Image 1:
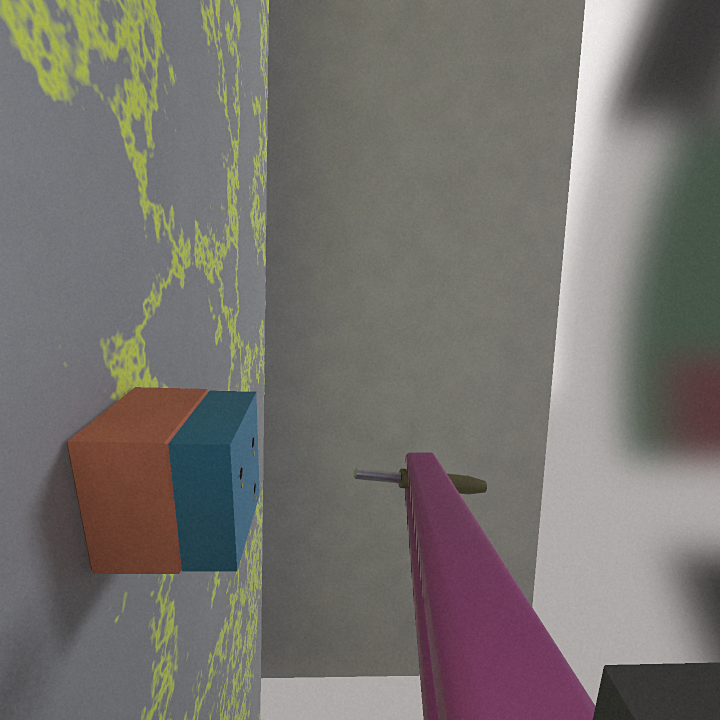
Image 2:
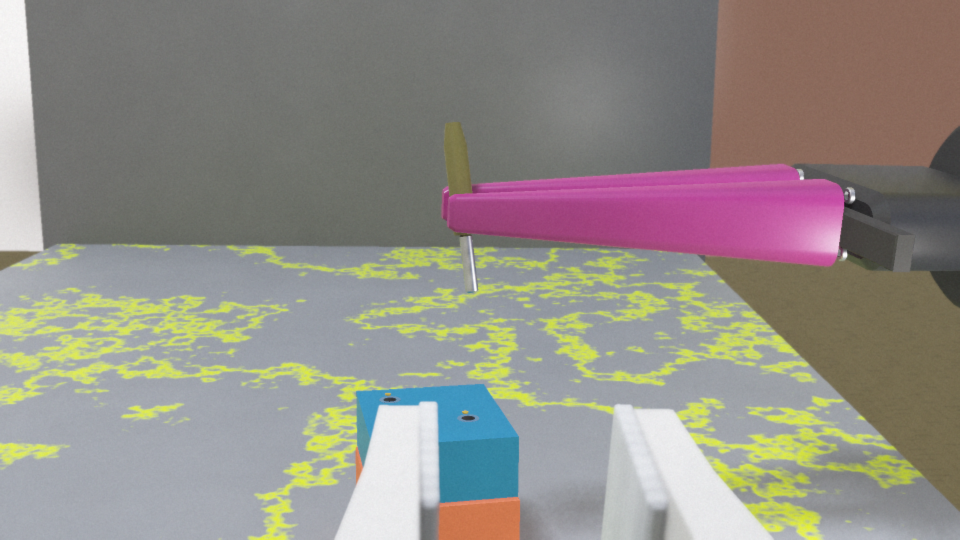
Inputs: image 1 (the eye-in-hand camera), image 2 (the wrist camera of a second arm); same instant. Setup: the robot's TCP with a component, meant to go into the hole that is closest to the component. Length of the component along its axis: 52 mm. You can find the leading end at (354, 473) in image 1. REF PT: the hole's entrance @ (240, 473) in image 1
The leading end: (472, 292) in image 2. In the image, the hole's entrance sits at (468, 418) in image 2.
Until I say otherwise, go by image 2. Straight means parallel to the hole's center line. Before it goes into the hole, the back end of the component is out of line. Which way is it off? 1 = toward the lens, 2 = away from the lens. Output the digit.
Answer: 2
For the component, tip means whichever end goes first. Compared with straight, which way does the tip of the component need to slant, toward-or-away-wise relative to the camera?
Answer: Away from the camera
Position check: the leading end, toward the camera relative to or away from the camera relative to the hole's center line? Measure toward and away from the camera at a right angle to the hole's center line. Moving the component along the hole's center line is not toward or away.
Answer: toward
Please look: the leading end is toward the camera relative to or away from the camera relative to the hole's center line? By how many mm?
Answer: toward, 1.0 mm
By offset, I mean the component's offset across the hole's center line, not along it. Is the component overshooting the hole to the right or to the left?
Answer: right
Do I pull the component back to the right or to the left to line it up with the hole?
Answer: left
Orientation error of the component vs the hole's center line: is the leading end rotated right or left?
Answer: right
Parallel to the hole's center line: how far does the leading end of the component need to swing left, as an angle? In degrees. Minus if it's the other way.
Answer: 6.9
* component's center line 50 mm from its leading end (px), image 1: (479, 486)
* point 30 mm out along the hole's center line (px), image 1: (324, 474)
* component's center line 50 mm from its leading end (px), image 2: (453, 129)
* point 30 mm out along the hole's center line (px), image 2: (468, 326)
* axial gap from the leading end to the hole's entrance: 40.9 mm
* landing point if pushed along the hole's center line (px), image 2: (471, 419)
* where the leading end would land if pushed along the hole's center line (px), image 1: (240, 471)
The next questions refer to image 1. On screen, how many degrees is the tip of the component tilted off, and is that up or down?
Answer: 4.8°, up
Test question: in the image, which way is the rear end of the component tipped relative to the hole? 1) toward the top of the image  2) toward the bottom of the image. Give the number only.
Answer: 2
